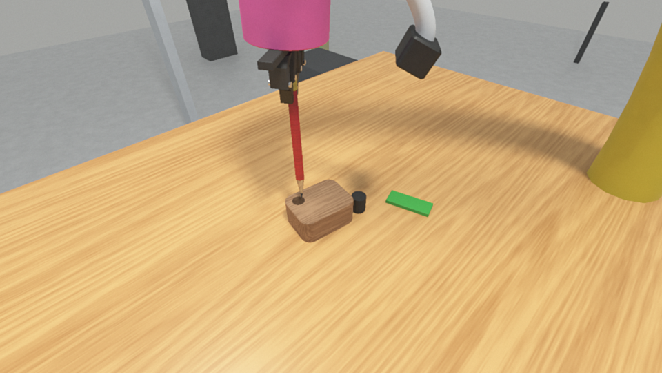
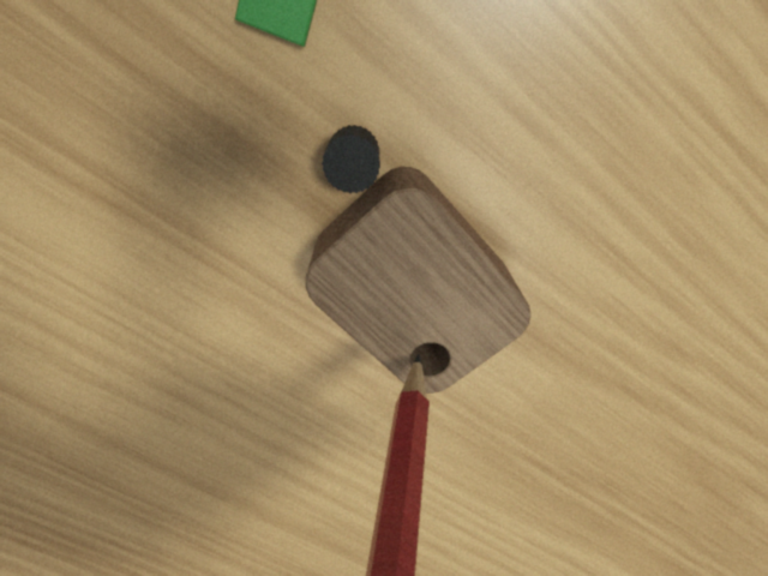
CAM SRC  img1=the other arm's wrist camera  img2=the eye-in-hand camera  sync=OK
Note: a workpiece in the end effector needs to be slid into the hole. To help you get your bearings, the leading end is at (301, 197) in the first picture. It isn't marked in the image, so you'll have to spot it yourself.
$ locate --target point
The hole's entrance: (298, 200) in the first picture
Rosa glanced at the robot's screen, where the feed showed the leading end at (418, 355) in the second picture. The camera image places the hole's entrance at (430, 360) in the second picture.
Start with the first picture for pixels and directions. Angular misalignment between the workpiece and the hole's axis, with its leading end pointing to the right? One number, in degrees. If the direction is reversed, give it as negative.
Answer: -1
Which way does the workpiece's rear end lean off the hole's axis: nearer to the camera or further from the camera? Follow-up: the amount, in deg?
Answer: 9° further
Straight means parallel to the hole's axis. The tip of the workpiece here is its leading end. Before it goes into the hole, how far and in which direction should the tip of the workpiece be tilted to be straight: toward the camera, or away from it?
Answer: 9° away from the camera
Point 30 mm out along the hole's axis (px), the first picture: (295, 178)
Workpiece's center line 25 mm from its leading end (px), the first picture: (299, 176)
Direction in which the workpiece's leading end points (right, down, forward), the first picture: [0.03, 0.85, 0.53]
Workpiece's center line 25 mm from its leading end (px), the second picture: (411, 407)
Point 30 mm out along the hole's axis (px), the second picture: (441, 423)
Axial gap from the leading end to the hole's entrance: 1.2 mm
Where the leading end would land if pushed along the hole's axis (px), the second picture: (418, 353)
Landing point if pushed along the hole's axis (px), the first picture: (301, 197)
